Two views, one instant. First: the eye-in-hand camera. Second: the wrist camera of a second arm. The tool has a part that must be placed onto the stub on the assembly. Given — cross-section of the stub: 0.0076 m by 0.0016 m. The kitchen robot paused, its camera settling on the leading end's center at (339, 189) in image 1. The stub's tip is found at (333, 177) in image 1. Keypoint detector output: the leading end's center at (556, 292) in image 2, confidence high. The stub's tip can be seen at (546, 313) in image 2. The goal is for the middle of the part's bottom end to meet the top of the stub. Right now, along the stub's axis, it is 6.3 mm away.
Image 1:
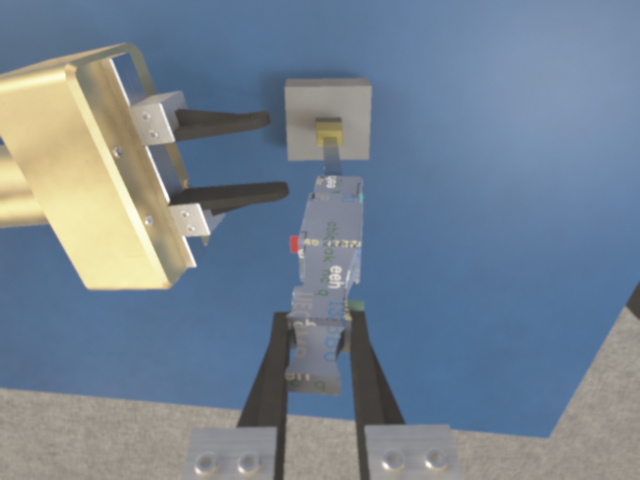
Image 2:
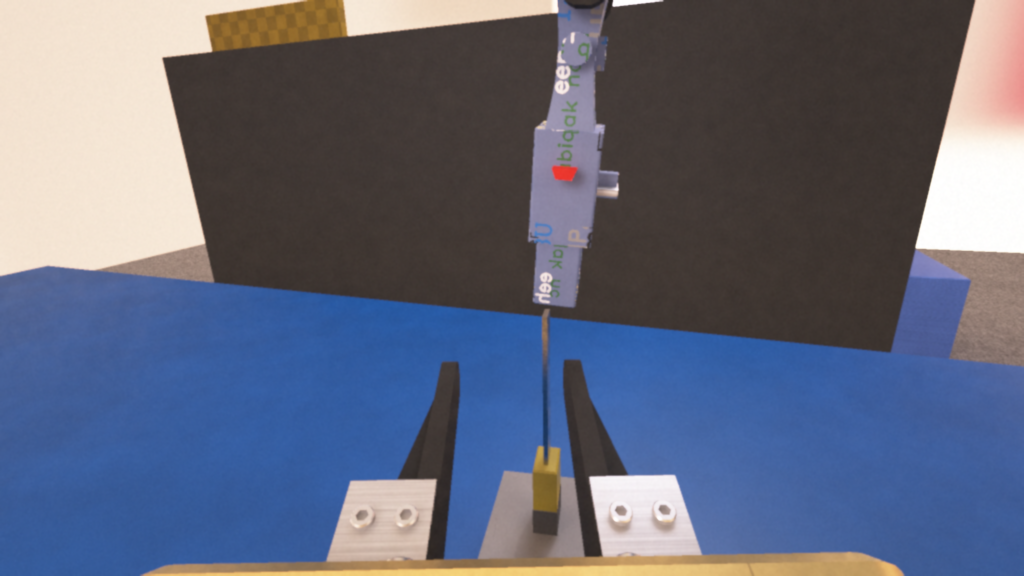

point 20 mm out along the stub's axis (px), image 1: (335, 195)
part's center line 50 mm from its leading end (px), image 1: (329, 260)
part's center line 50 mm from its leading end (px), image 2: (571, 130)
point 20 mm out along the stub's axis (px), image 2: (545, 252)
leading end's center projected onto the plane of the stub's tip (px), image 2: (556, 310)
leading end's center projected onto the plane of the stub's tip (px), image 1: (338, 184)
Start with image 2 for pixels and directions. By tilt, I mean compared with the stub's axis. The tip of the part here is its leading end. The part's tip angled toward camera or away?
away
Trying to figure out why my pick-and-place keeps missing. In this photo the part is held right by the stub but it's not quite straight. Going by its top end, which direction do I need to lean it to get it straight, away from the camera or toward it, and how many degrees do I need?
Away from the camera, 7°
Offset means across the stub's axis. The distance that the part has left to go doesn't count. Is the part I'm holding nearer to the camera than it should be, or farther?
It's farther than it should be.
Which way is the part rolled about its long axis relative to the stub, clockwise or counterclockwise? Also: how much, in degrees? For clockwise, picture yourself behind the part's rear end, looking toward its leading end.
0°
